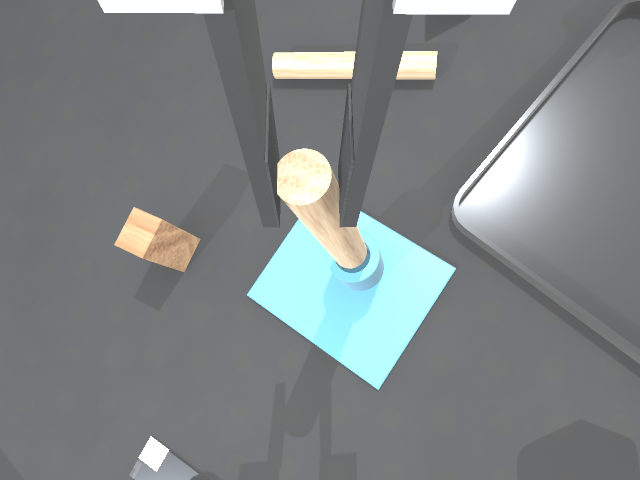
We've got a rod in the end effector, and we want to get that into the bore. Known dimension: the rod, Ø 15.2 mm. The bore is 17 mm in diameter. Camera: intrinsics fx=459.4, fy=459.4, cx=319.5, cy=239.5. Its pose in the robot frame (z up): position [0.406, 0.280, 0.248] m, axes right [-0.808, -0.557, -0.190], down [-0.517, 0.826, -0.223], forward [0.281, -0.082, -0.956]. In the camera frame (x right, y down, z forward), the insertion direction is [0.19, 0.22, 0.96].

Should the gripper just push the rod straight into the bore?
Yes. It's lined up and straight, so push it straight in.
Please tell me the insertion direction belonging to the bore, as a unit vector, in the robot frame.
[0.00, 0.00, -1.00]
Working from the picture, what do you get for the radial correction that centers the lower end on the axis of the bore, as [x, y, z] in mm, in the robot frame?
[0.0, -0.1, 0.0]
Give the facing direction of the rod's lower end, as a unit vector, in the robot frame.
[0.00, 0.00, -1.00]
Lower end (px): [350, 251]
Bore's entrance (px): [352, 255]
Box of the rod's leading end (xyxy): [333, 235, 366, 268]
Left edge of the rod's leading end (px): [333, 252]
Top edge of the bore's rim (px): [352, 237]
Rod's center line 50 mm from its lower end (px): [331, 223]
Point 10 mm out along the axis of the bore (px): [349, 250]
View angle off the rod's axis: 14°
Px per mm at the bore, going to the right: 2.1
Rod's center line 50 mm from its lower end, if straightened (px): [331, 223]
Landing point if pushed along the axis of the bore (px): [352, 255]
